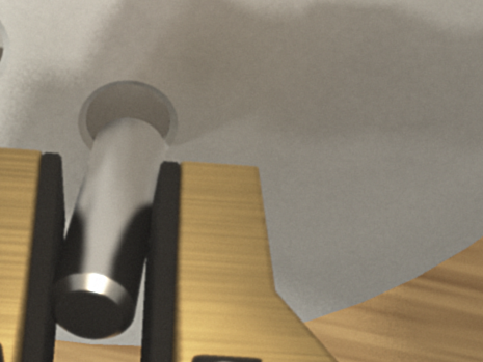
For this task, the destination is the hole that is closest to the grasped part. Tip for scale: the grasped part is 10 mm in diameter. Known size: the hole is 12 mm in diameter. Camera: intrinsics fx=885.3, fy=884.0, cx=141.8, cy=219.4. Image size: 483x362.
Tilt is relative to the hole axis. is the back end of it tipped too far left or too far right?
left
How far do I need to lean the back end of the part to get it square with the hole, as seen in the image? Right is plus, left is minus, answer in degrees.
6.4°
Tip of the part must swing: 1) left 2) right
1
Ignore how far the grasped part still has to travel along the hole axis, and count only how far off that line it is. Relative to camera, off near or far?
Far
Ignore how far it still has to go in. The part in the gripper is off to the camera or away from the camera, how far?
Away from the camera, 1.4 mm.
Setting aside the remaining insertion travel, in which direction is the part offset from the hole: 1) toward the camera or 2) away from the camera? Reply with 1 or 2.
2
